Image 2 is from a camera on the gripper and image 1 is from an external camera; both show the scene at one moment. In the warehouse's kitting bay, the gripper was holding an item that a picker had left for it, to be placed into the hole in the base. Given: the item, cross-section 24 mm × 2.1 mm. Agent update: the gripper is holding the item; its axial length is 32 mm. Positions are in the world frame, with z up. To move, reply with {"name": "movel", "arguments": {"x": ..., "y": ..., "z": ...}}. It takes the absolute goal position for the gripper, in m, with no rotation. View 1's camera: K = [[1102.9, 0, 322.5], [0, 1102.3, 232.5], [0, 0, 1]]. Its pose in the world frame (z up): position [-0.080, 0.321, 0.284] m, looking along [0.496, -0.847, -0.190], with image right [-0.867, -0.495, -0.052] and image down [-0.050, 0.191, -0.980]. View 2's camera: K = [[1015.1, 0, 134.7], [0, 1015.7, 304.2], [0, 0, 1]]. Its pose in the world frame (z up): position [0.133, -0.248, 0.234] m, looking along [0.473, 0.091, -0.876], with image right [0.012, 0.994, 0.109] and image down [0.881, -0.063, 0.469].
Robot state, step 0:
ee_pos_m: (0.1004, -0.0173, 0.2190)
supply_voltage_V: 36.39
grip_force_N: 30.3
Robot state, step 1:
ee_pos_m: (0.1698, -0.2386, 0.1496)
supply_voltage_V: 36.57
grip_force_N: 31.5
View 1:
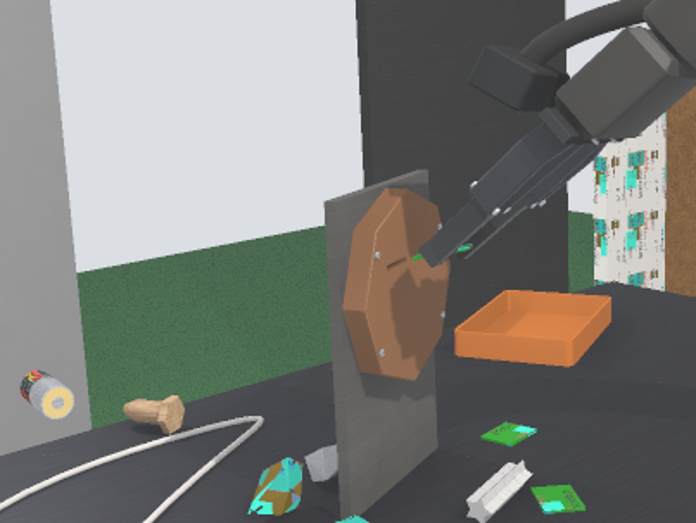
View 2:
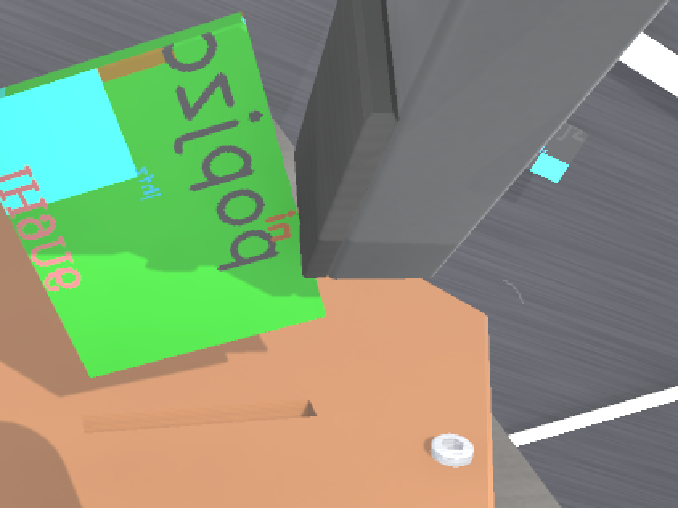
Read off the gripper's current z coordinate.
0.1496 m
